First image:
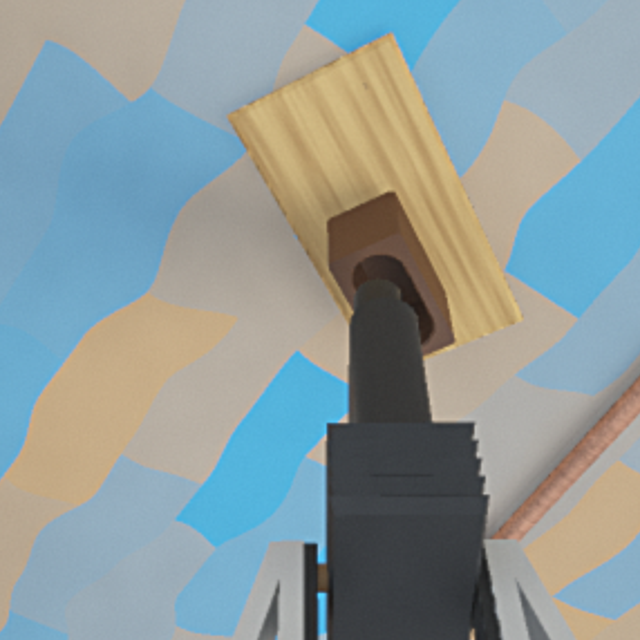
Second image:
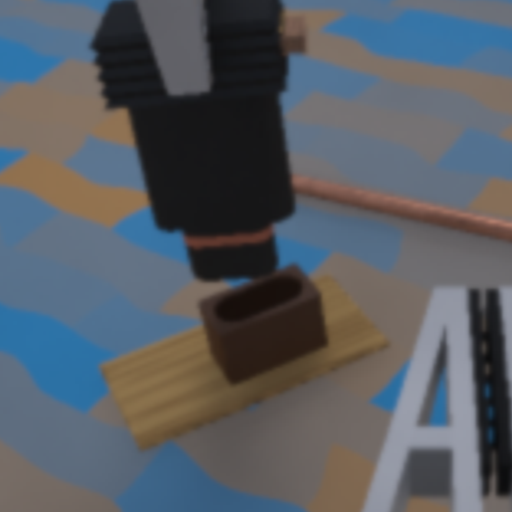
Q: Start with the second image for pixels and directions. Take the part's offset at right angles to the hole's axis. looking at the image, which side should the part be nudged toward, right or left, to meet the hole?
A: right

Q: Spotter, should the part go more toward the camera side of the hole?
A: No

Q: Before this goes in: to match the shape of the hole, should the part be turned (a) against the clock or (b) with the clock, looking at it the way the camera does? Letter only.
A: a

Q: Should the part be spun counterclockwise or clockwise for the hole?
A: Counterclockwise
